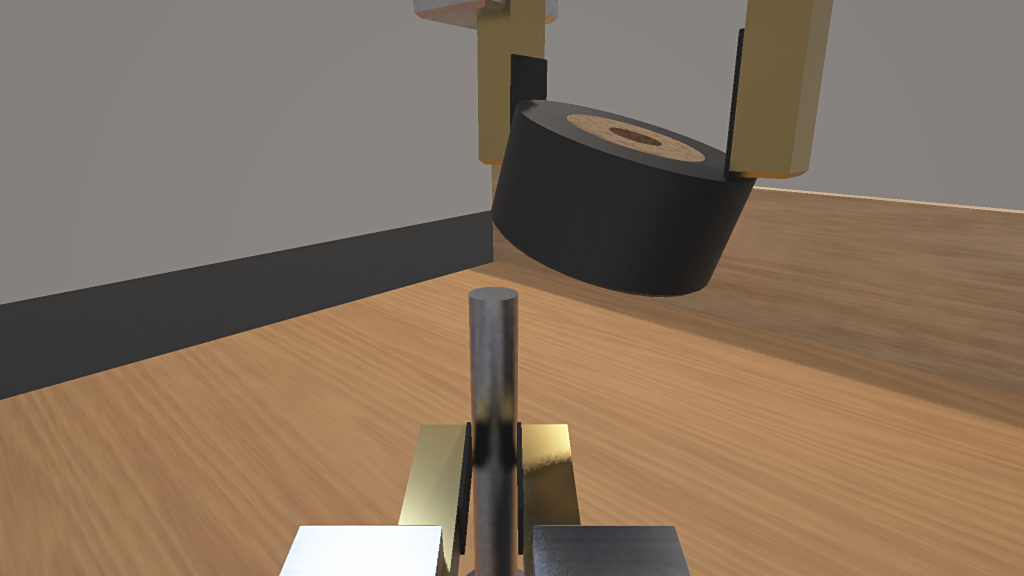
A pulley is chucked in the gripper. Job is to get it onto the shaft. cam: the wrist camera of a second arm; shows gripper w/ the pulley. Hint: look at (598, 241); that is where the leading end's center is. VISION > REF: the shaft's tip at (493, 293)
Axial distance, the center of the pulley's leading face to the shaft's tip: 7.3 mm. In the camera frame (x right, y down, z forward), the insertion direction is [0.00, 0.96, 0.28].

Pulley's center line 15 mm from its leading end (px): (627, 159)
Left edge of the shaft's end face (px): (468, 292)
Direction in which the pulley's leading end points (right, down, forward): [-0.24, 0.86, 0.45]
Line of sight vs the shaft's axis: 74 degrees
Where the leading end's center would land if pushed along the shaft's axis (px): (597, 281)

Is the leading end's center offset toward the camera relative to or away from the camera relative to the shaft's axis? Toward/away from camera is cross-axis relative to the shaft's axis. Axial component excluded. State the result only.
Away

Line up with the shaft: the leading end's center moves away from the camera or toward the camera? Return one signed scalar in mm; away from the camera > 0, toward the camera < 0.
-9.1

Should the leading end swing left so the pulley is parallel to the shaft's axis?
No

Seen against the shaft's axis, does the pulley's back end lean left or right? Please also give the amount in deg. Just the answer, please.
Right, 15 degrees

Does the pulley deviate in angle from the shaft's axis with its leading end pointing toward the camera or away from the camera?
Away
